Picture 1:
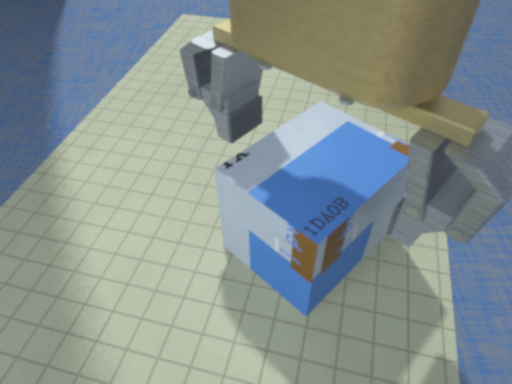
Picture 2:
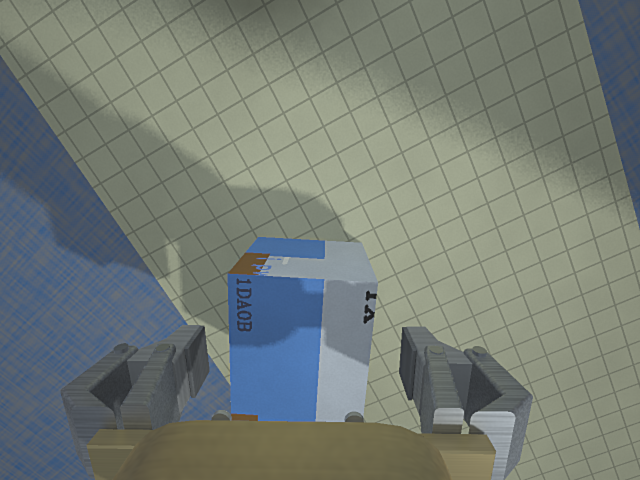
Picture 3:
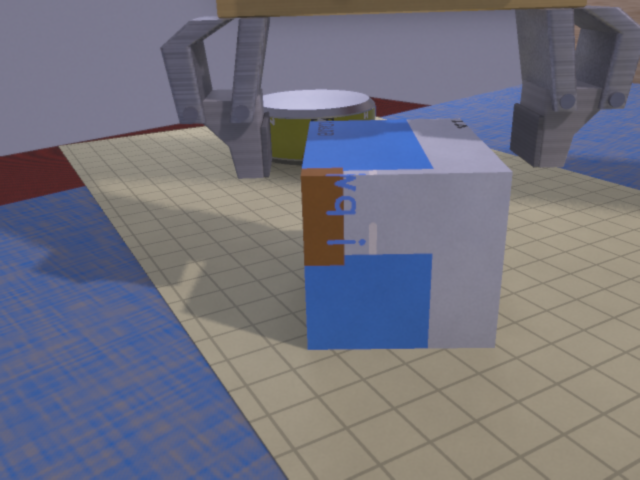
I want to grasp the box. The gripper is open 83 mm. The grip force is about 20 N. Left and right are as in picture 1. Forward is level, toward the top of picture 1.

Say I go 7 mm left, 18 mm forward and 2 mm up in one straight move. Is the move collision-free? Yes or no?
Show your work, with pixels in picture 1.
Path of the gripper's tip: (315, 170) to (296, 141)
Height above the table: 48 mm to 50 mm
After 13 mm, a finger hits the box at (398, 170).
Answer: No
